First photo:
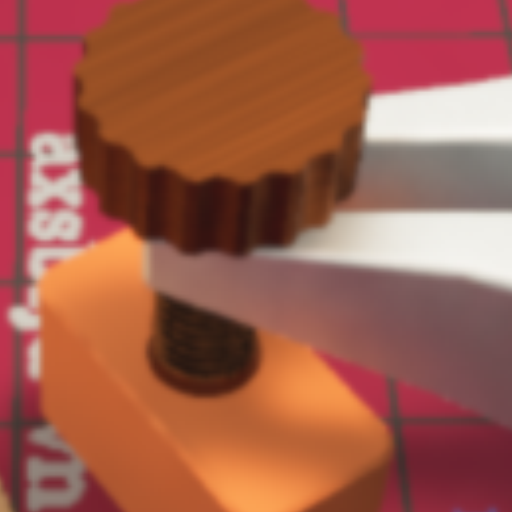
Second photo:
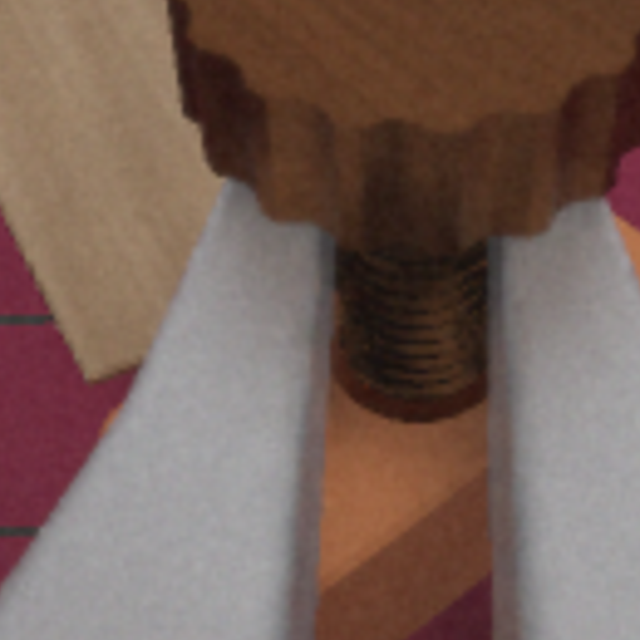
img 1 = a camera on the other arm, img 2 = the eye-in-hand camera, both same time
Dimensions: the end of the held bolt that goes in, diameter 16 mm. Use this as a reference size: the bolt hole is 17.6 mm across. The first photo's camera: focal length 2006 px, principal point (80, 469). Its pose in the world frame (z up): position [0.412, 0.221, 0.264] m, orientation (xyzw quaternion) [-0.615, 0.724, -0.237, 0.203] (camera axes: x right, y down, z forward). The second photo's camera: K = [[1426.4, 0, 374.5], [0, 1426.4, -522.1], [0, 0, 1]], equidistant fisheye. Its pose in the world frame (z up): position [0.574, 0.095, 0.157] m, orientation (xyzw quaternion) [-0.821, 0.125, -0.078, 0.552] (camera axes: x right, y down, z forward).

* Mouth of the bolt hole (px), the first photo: (204, 352)
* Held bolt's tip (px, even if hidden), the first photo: (203, 344)
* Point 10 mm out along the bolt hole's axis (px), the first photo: (207, 308)
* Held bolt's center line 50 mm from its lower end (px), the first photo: (221, 98)
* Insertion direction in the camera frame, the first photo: [0.00, 0.59, 0.80]
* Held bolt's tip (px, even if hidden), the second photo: (418, 339)
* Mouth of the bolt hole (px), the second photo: (418, 350)
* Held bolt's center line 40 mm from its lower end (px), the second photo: (421, 71)
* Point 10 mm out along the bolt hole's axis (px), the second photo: (419, 296)
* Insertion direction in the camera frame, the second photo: [0.01, 0.93, 0.38]
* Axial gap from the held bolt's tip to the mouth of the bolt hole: 1.7 mm
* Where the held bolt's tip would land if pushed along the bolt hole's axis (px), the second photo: (418, 348)
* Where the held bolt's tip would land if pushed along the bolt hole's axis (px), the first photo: (202, 352)
